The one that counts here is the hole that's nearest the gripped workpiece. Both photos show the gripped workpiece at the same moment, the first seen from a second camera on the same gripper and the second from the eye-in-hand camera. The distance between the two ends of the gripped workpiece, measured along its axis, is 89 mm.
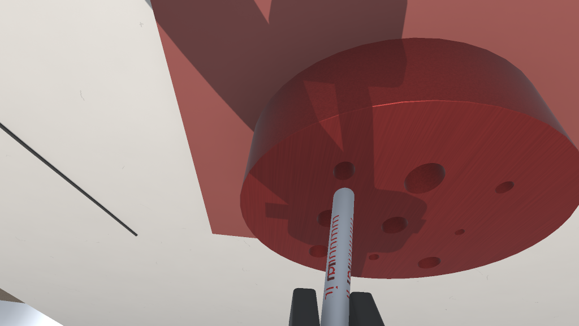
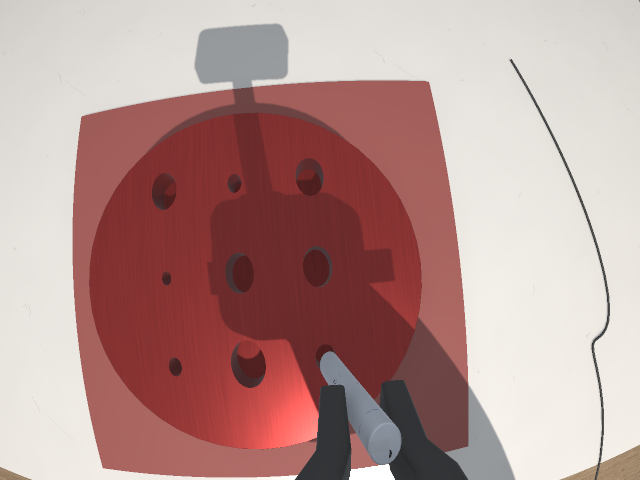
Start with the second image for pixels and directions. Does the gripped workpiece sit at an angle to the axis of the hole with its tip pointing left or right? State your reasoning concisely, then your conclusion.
Tip at (329, 365)
50 mm back along its center line: (353, 399)
If it were straight, that would be at (339, 393)
The difference has a component of 13.8 px right
At about 2.57 px/mm, that's 13.8 / 2.57 = 5.4 mm
Its rear end leans asin(5.4 / 50) = 6° that way, so its tip points left
So: Left
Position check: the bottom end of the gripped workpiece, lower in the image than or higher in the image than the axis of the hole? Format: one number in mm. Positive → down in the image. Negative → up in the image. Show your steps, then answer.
Tip at (329, 365), hole at (326, 358)
Gap along the axis ≈ 16.7 mm
Pushed straight in, it lands at (327, 358)
Its miss has a component of 0.2 px down in the image
Scale that way ≈ 1.71 px/mm
Offset = 0.2 / 1.71 = 0.1 mm
So: +0.1
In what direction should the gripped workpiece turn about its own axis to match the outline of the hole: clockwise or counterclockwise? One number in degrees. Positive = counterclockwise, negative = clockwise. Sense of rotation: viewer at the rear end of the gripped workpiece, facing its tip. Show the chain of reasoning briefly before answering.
Across its tip, its midline runs from (320, 365) to (338, 364)
Matched to the hole, that would run from (320, 366) to (338, 363)
So it's rolled about 2° clockwise
So: +2
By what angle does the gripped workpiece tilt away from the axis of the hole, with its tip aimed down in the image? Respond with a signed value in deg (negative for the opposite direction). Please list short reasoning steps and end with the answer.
Tip at (329, 365)
50 mm back along its center line: (353, 399)
If it were straight, that would be at (339, 393)
The difference has a component of 7.1 px down in the image
At about 2.39 px/mm, that's 7.1 / 2.39 = 3.0 mm
Its rear end leans asin(3.0 / 50) = 3° that way, so its tip points up in the image
So: -3
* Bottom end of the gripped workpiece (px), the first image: (343, 196)
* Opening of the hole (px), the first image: (344, 171)
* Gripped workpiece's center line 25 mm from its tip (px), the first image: (340, 238)
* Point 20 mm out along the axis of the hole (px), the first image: (345, 202)
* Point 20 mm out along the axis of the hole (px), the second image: (328, 366)
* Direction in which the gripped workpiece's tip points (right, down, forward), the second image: [-0.16, 0.06, 0.99]
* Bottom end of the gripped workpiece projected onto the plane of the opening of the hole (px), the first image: (342, 170)
